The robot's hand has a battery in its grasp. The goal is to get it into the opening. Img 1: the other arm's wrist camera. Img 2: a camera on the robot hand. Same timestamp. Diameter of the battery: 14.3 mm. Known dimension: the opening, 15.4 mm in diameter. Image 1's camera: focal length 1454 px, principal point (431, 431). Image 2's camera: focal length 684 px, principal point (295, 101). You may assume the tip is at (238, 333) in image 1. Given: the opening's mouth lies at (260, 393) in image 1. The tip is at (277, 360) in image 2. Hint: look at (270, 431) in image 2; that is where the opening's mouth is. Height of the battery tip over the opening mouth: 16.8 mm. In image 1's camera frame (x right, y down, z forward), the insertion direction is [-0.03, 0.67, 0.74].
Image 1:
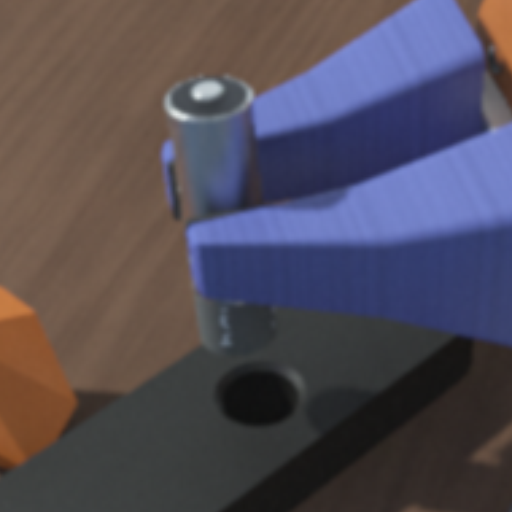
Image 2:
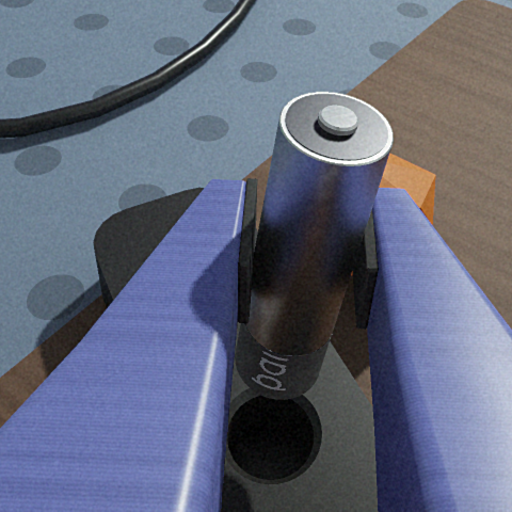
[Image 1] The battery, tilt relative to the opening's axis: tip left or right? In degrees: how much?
right, 1°
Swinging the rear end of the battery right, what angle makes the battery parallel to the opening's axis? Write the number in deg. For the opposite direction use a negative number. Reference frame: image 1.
1
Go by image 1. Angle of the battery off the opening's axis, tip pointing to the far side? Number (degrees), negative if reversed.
-6
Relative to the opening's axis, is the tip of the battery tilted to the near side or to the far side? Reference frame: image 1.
near side
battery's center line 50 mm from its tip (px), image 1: (208, 95)
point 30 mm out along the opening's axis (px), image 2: (277, 327)
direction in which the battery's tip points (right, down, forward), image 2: [-0.16, 0.80, 0.58]
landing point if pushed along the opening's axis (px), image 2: (273, 414)
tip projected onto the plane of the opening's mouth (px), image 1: (244, 395)
